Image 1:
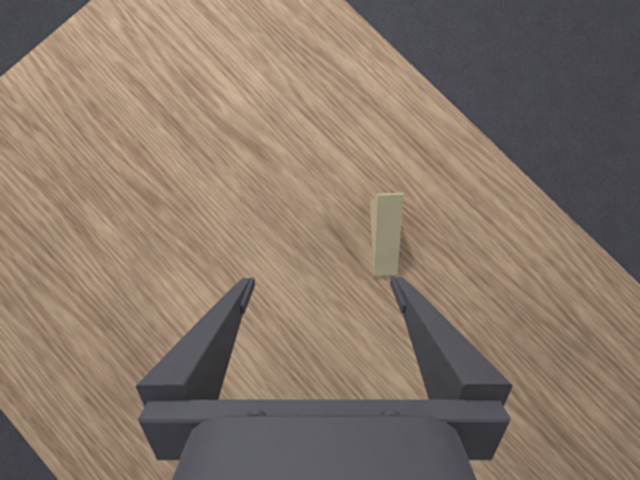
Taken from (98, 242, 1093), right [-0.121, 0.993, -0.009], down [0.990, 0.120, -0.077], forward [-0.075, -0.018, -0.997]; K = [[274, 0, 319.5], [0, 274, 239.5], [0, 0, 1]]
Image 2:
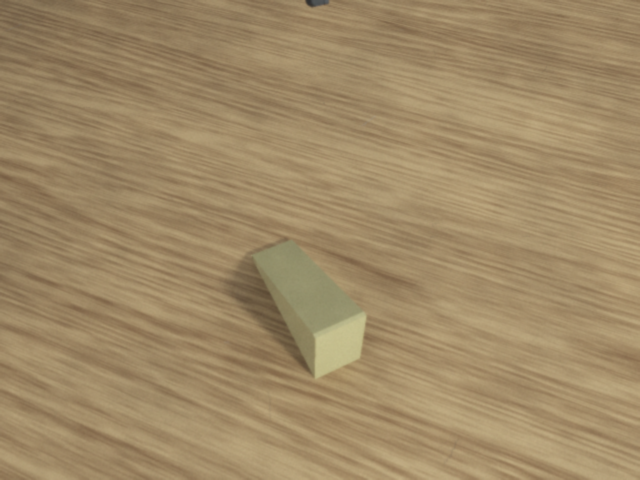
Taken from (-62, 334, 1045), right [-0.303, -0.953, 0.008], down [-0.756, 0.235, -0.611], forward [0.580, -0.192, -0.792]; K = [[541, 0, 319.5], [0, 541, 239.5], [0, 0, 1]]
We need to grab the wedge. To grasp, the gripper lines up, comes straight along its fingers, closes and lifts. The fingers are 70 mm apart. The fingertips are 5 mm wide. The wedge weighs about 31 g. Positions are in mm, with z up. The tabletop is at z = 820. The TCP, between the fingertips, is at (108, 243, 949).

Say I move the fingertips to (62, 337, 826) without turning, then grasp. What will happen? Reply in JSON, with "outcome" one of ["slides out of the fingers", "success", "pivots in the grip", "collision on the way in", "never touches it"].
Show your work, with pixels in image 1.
Open fingertips: (387, 236) and (459, 236)
Their height above the table: 6 mm
Way in: a finger hits the wedge at (389, 245).
Answer: {"outcome": "collision on the way in"}

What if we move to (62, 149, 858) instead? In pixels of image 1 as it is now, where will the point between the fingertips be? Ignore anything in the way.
(221, 207)

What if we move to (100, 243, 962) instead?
(324, 266)

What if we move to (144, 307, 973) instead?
(462, 389)

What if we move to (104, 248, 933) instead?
(331, 273)
